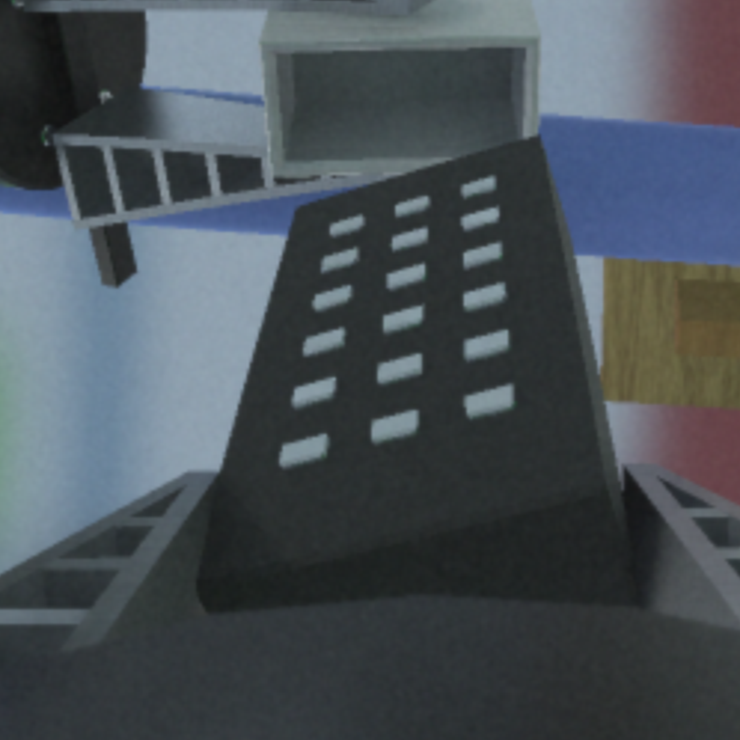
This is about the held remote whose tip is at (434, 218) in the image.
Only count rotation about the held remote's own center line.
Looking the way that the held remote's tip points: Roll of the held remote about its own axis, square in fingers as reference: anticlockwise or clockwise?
Anticlockwise

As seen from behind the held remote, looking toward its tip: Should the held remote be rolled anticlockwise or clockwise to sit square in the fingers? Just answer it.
Clockwise
